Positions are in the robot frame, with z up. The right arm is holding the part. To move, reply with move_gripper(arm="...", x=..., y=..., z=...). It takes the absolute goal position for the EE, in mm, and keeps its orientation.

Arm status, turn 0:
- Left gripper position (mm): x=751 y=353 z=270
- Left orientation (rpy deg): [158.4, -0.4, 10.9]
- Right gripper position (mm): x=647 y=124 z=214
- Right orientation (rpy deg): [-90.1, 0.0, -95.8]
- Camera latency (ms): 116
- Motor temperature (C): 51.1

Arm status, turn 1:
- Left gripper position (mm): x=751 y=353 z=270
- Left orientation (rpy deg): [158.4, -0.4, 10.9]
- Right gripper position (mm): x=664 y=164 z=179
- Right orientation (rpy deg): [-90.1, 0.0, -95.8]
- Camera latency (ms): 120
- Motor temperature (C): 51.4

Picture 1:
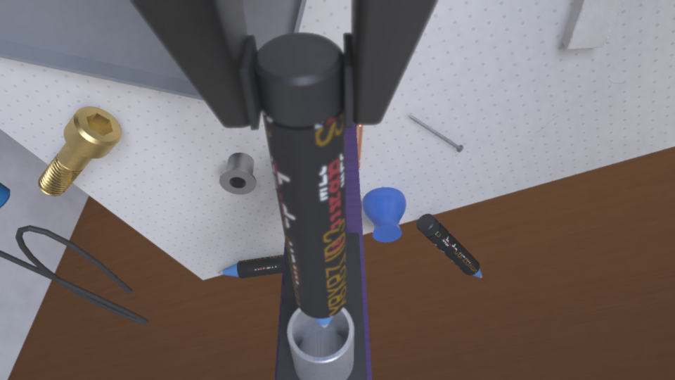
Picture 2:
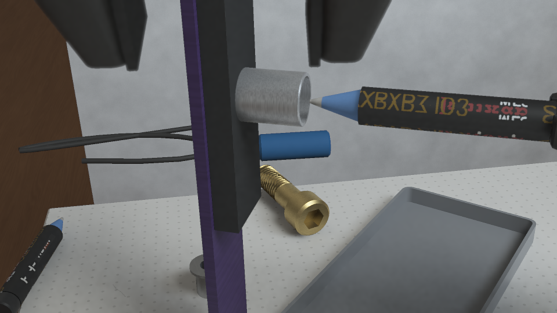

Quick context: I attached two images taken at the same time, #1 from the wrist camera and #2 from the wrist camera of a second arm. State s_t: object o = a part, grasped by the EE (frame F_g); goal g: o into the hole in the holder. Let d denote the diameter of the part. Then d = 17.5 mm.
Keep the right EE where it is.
move_gripper(arm="right", x=664, y=164, z=179)
